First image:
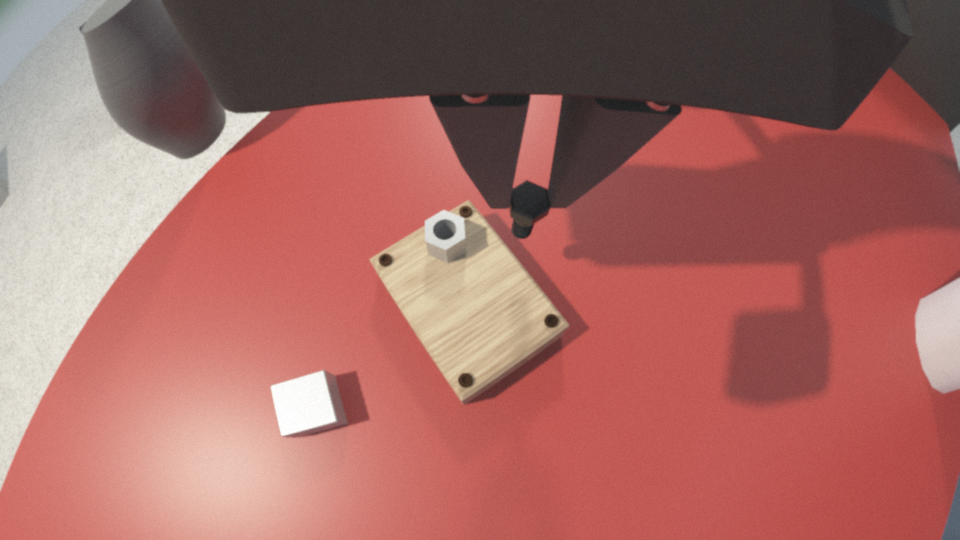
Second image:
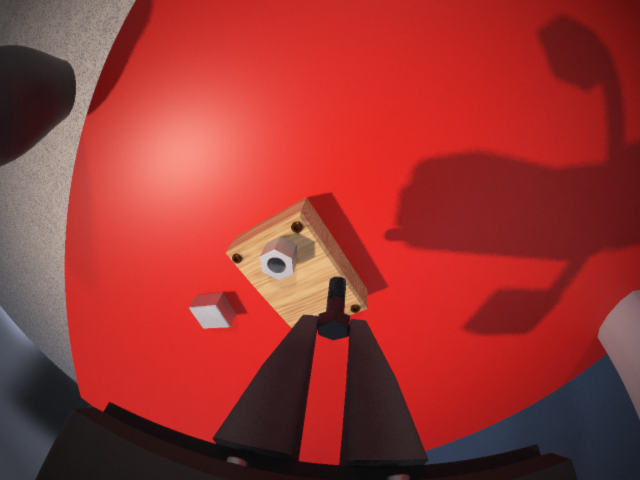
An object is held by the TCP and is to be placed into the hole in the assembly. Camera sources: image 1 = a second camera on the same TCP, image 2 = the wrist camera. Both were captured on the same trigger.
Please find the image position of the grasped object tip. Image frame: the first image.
[521, 229]
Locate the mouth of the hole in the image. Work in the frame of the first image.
[444, 229]
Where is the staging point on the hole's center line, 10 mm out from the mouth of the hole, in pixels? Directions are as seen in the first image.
[442, 216]
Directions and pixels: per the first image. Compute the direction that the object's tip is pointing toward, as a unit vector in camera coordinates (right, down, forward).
[0.00, 0.27, 0.96]
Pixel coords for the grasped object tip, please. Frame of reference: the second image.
[337, 281]
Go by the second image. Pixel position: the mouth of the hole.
[276, 265]
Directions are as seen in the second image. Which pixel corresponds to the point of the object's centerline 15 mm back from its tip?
[335, 307]
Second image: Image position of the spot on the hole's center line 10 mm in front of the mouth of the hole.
[271, 278]
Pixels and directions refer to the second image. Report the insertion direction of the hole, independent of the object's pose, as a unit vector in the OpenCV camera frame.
[0.09, -0.50, 0.86]
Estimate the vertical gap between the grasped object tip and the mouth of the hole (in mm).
4.0
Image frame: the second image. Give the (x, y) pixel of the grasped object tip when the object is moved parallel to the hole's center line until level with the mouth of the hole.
[338, 276]
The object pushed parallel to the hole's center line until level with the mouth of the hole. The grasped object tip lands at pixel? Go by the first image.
[520, 234]
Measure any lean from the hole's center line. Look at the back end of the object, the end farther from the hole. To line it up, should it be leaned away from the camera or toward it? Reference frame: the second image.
Toward it
